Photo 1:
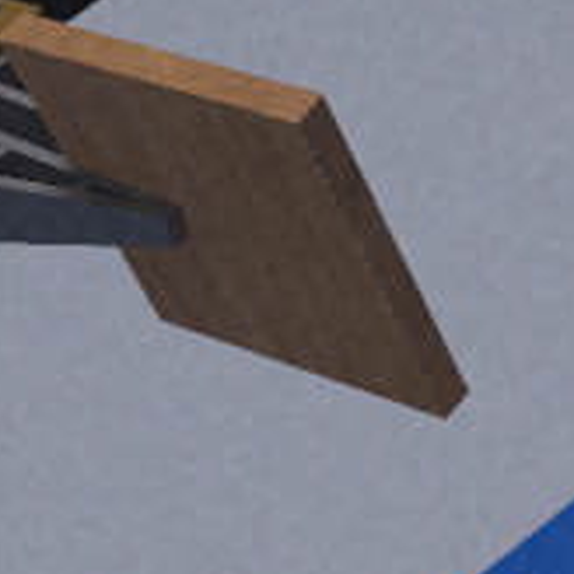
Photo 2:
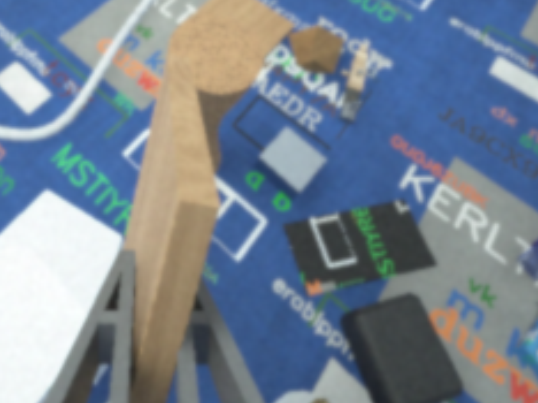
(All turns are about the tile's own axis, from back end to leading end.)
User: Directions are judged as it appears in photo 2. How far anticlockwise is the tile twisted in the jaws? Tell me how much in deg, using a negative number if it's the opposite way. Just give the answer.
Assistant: -12
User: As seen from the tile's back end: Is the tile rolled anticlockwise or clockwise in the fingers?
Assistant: clockwise
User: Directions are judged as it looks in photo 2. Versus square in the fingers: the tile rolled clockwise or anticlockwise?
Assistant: clockwise
